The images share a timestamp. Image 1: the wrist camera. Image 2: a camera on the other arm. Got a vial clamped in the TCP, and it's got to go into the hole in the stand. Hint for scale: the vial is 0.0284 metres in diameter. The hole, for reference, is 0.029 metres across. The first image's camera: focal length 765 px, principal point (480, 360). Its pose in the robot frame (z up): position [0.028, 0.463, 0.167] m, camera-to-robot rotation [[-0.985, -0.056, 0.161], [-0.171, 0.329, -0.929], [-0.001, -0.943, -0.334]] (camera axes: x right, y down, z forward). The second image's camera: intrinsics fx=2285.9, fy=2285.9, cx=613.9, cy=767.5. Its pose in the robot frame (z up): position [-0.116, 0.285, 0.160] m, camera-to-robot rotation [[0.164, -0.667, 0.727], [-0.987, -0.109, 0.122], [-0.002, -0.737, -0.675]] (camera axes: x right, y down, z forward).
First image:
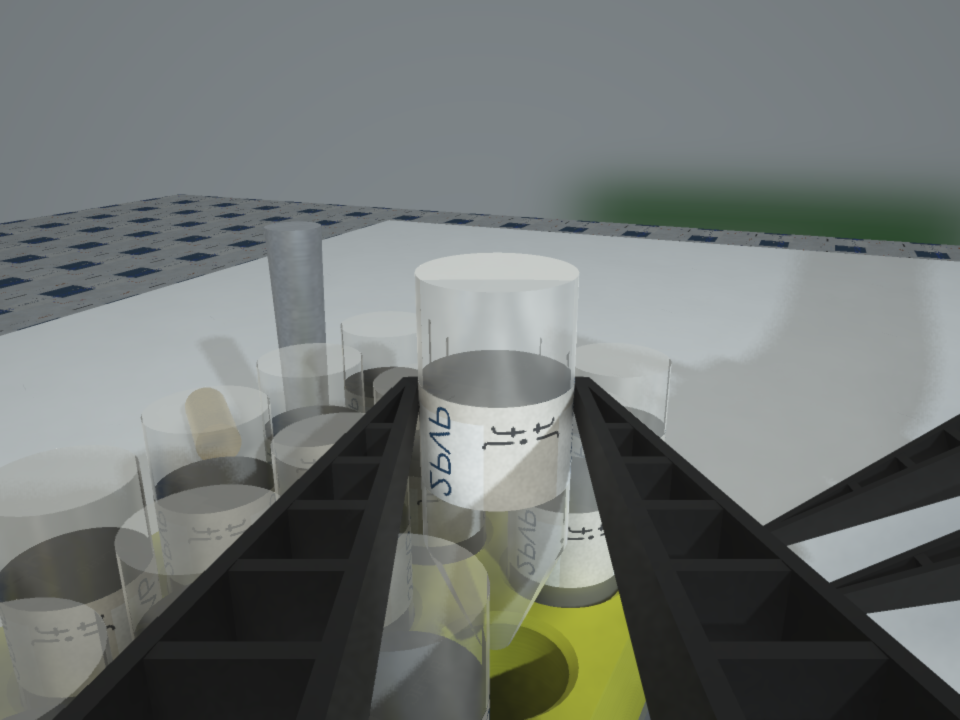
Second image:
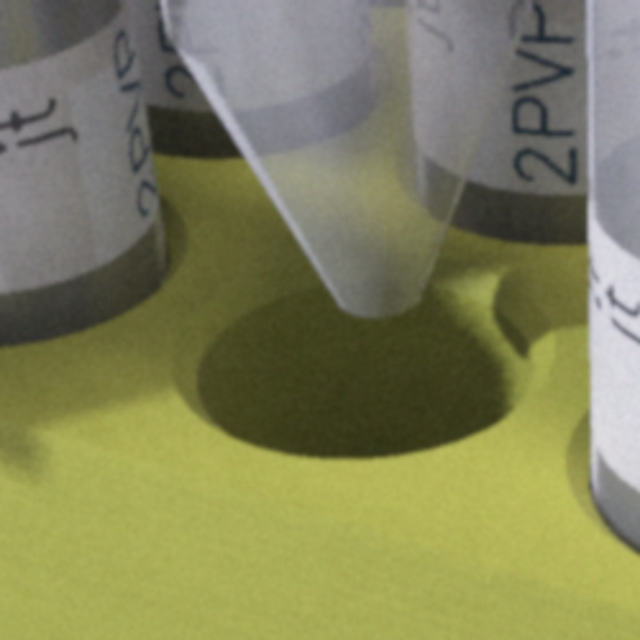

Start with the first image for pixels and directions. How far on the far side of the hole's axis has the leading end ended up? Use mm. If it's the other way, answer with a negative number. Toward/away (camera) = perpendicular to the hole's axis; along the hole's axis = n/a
2
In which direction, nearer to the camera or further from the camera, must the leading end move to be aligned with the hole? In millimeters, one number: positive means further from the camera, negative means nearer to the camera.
-2
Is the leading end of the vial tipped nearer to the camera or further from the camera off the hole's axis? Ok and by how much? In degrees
1° further
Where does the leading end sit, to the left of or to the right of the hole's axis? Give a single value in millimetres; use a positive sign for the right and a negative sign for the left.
-1
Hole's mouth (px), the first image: (500, 661)
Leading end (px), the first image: (494, 638)
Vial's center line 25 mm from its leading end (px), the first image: (495, 535)
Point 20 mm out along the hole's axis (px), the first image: (500, 580)
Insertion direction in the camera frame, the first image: [0.00, 0.94, 0.33]
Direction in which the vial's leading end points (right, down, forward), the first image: [0.00, 0.94, 0.35]
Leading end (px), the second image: (379, 295)
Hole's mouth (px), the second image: (363, 350)
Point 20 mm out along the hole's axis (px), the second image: (344, 134)
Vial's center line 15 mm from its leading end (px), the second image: (362, 131)
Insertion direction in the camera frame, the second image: [0.00, 0.74, 0.68]
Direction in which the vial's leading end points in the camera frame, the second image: [0.02, 0.74, 0.67]
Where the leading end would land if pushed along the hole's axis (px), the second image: (383, 343)
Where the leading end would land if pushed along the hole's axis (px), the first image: (494, 656)
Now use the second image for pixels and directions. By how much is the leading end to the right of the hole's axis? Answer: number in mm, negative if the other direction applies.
2
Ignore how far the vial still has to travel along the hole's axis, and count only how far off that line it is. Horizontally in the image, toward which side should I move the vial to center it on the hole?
The left.
